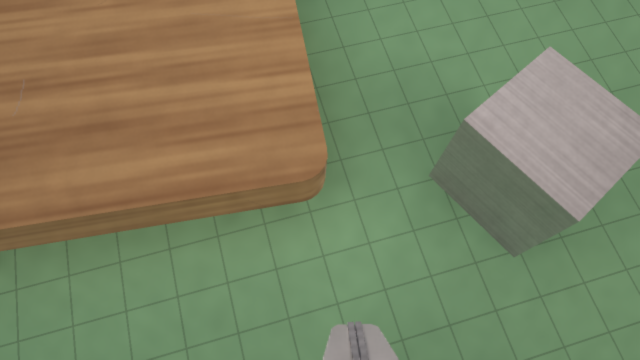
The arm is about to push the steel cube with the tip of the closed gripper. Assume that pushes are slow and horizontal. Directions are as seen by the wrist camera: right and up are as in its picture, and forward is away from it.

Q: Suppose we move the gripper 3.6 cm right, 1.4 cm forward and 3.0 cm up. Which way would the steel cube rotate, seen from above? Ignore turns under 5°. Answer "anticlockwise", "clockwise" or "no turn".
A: no turn

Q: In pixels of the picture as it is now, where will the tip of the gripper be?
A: (504, 186)

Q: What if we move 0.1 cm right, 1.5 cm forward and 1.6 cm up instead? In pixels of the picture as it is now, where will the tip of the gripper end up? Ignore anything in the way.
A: (354, 247)

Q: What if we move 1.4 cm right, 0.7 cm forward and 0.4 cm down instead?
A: (414, 342)

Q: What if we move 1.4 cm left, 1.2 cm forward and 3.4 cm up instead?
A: (288, 170)
